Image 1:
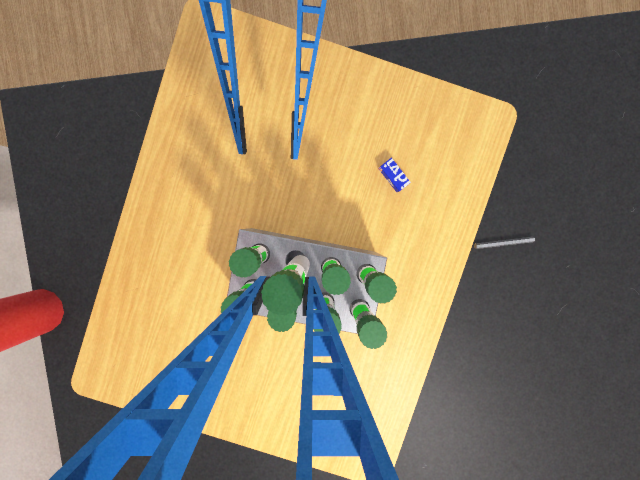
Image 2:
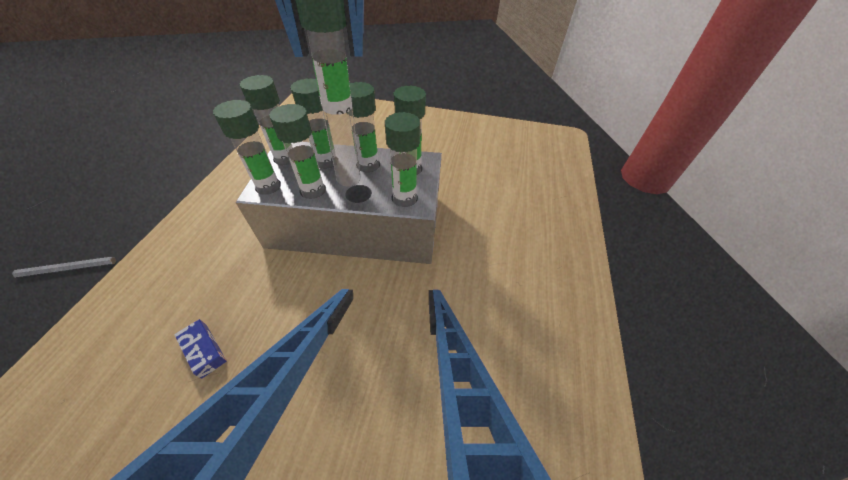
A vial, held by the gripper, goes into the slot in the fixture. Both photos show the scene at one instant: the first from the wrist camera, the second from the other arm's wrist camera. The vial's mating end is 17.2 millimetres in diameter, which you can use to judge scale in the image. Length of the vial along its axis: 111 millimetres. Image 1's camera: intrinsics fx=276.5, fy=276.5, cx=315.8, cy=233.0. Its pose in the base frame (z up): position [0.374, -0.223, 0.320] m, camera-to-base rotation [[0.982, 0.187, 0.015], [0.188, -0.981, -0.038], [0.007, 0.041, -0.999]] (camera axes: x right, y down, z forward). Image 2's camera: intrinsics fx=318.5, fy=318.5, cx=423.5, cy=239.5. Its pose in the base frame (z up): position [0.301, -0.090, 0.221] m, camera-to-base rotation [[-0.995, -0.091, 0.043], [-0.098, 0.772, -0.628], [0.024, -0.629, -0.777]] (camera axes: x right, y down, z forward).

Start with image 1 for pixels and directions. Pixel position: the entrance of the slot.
(295, 260)

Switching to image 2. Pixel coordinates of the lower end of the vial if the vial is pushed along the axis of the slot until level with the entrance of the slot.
(351, 192)

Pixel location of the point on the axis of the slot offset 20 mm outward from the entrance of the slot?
(354, 172)

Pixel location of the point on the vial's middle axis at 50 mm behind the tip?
(338, 114)

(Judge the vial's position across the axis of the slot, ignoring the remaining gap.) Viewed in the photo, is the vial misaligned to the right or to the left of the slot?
Left

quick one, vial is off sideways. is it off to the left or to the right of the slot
to the left

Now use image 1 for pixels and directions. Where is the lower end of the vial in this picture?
(300, 264)

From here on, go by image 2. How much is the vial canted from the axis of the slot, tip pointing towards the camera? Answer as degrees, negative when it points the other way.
-1

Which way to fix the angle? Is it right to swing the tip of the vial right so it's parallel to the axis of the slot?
yes

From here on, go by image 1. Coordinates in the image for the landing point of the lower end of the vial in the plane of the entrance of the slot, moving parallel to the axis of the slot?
(301, 262)

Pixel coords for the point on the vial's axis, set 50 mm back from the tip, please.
(294, 273)

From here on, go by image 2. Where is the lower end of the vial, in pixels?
(348, 179)

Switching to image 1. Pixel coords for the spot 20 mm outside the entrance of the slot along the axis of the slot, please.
(294, 263)

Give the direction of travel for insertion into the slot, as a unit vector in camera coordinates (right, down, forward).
[-0.01, -0.04, 1.00]

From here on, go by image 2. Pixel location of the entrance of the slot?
(358, 193)

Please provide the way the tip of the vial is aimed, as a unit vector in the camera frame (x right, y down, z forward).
[-0.06, 0.62, 0.78]

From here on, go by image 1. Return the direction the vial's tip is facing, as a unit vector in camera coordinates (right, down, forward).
[0.03, -0.03, 1.00]

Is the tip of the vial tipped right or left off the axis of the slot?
right

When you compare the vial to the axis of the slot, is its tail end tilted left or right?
left
